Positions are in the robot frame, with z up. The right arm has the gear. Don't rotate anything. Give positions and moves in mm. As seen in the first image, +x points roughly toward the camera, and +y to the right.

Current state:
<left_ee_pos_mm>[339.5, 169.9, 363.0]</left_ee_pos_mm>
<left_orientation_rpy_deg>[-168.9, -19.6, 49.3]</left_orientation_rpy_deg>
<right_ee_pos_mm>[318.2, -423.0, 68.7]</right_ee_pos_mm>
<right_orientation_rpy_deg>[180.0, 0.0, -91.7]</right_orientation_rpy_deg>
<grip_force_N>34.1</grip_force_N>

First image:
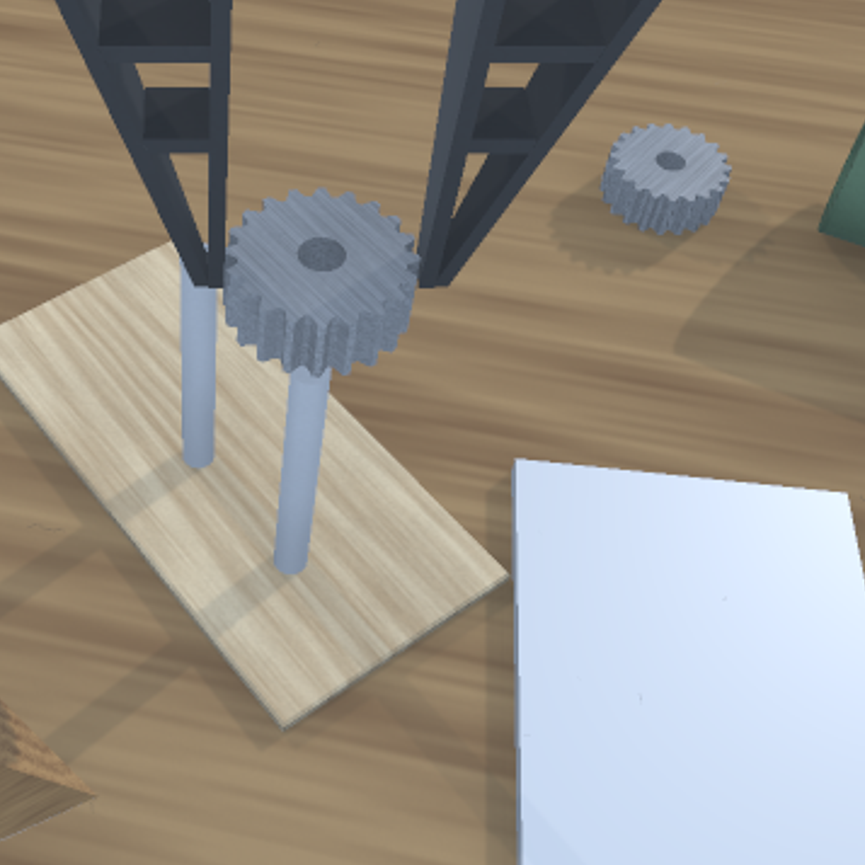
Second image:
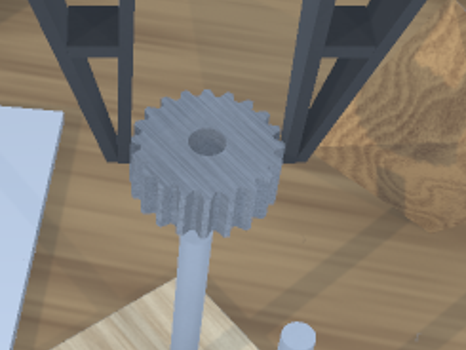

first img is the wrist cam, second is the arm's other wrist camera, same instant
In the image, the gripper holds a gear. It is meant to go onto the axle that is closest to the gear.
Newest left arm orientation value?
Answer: [-168.9, -19.6, 49.3]
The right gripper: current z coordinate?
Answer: 68.7 mm
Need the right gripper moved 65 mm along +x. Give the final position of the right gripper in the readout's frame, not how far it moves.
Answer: [383.2, -423.0, 68.7]
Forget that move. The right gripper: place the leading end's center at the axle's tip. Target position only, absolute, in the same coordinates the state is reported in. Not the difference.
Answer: [318.1, -422.8, 56.3]
